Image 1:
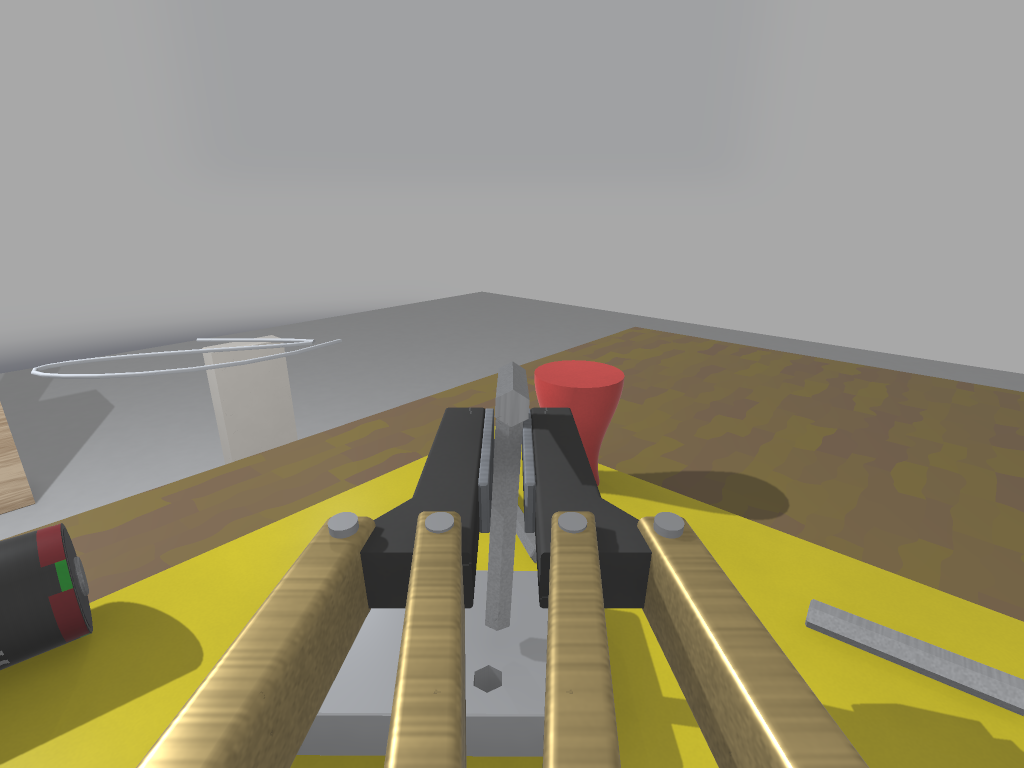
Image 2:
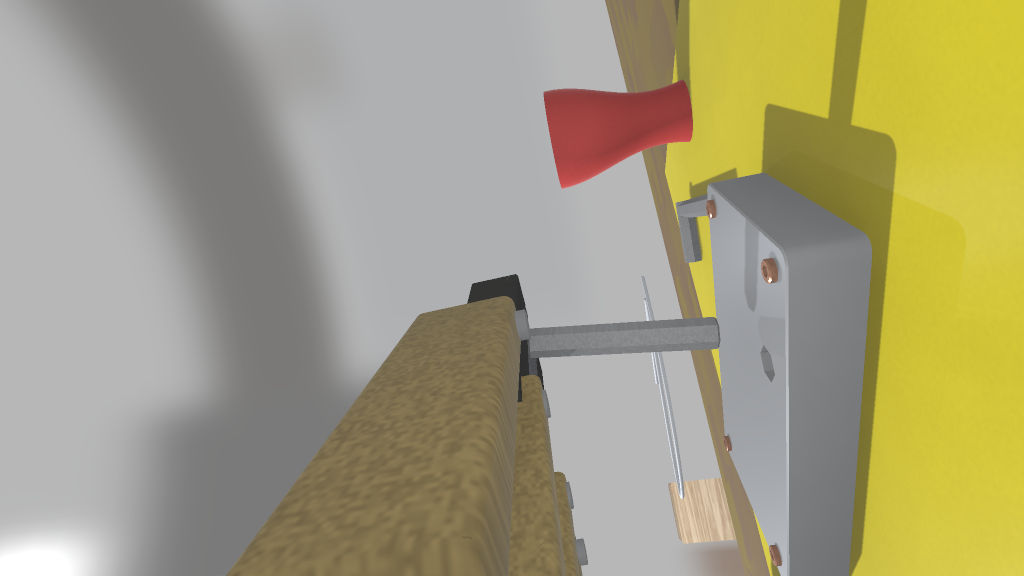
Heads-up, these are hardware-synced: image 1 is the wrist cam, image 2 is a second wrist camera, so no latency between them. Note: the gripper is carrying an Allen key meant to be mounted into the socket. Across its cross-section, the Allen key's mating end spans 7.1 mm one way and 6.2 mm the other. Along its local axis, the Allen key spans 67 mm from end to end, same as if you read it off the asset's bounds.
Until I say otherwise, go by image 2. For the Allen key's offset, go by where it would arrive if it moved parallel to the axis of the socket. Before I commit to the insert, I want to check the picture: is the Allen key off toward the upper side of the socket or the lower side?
It's off toward the upper side in the picture.

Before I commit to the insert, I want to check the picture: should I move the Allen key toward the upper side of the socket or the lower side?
Move it toward the lower side in the picture.

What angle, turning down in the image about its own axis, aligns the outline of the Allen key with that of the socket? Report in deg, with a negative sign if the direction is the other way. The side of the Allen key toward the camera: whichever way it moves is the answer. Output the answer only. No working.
0.4

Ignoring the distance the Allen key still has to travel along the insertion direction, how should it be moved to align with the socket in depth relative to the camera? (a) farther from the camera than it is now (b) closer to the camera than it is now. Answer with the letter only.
b

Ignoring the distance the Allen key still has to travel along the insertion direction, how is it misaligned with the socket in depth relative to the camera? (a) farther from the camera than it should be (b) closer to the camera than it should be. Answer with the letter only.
a

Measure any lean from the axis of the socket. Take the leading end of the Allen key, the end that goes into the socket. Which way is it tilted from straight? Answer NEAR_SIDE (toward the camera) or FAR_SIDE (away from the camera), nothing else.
NEAR_SIDE

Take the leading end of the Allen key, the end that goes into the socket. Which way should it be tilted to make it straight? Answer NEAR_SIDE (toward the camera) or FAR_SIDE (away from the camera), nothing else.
FAR_SIDE

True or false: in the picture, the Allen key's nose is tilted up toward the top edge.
False

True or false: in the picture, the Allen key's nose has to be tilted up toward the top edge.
True
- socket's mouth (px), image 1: (487, 678)
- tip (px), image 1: (497, 622)
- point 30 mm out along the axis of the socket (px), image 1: (485, 574)
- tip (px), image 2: (717, 332)
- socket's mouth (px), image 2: (767, 363)
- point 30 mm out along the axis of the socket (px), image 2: (617, 384)
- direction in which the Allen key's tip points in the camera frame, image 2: [0.97, -0.08, -0.23]
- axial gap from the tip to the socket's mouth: 6.5 mm
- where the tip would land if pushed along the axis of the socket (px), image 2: (748, 328)
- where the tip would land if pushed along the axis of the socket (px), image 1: (497, 642)

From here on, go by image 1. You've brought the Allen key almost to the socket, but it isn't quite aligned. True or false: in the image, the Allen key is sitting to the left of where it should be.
False

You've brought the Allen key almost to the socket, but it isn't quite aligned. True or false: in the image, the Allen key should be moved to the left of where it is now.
True

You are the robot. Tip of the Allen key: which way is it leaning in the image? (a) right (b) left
b

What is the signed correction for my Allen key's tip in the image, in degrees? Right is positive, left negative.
3.5°
